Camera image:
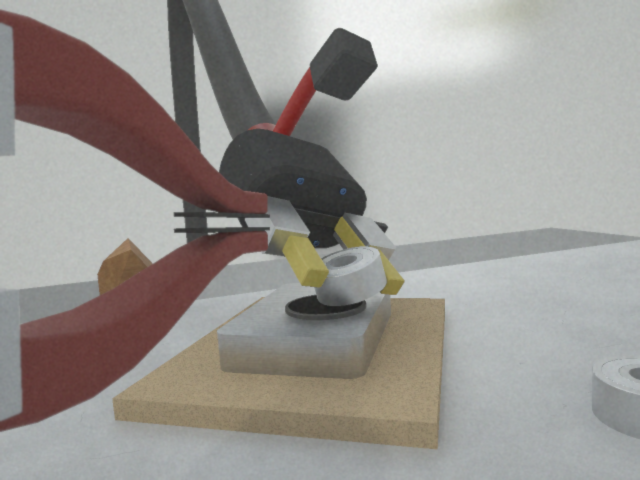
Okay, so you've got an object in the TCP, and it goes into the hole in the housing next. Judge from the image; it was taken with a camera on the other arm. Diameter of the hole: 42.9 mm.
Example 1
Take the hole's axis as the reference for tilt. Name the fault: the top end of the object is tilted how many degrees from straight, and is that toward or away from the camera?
10 degrees toward the camera
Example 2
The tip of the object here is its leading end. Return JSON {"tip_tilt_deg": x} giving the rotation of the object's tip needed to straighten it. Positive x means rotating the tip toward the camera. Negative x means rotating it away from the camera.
{"tip_tilt_deg": 10}
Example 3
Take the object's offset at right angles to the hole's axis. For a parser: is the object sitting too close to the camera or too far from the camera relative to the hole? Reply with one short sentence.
It is too far from the camera.
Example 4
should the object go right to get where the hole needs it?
no
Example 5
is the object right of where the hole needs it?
yes
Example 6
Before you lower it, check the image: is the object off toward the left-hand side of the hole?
No
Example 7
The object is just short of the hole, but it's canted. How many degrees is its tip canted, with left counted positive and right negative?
-12°
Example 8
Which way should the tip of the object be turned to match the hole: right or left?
Left
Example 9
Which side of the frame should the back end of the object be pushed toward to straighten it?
Right
